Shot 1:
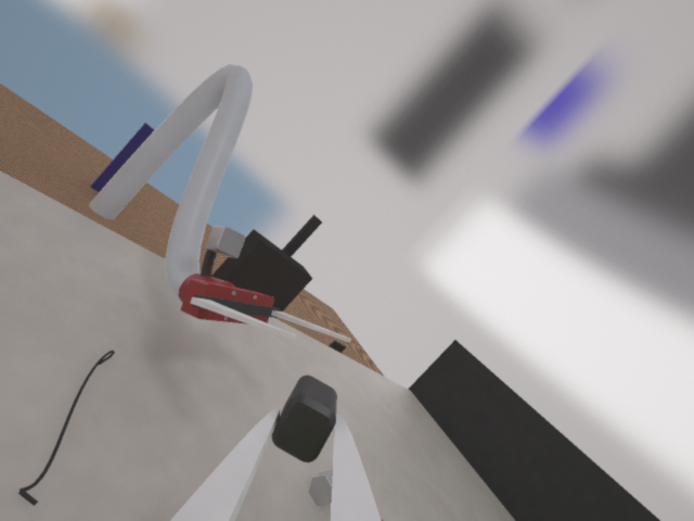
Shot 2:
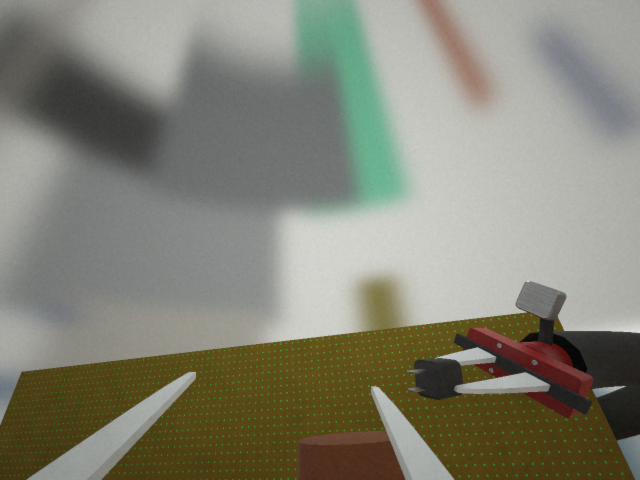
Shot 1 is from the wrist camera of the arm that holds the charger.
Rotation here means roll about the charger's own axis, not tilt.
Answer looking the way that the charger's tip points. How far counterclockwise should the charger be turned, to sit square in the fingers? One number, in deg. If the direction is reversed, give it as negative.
25
